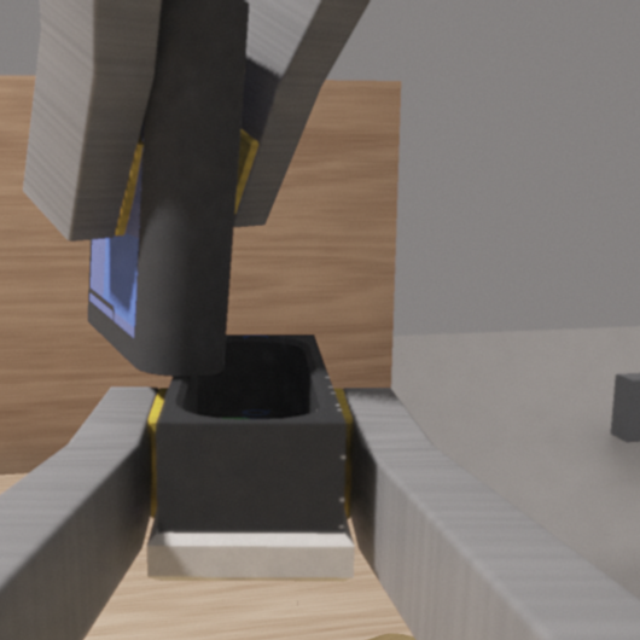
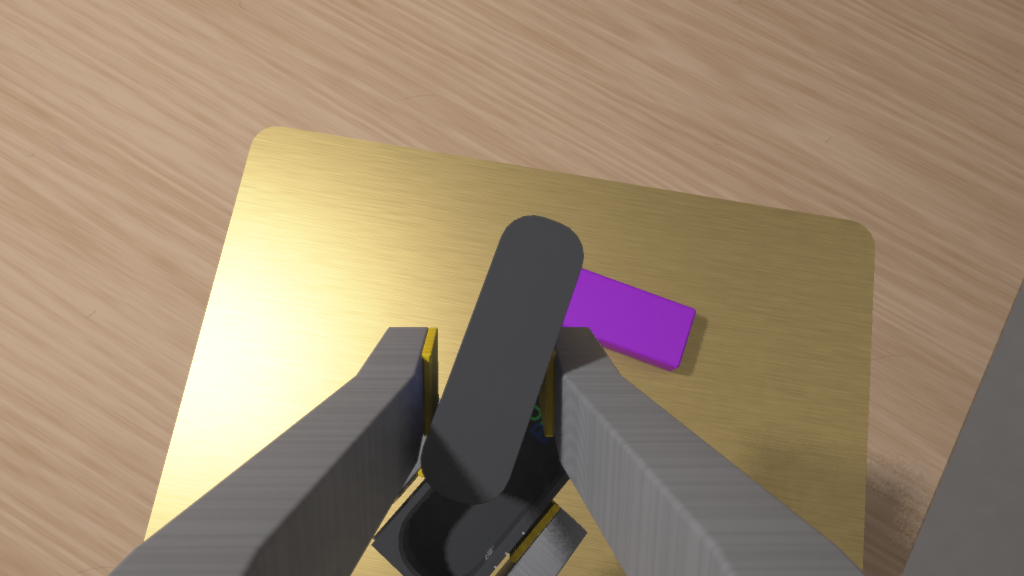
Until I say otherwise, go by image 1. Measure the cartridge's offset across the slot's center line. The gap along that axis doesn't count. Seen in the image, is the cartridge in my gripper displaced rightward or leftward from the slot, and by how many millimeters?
Leftward, 18.9 mm
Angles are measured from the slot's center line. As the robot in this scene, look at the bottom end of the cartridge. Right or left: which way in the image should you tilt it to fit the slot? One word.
right
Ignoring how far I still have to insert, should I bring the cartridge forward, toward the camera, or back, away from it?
I should bring it forward.
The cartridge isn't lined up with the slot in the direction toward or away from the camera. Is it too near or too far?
Too far
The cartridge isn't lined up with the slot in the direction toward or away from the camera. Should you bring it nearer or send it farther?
Nearer
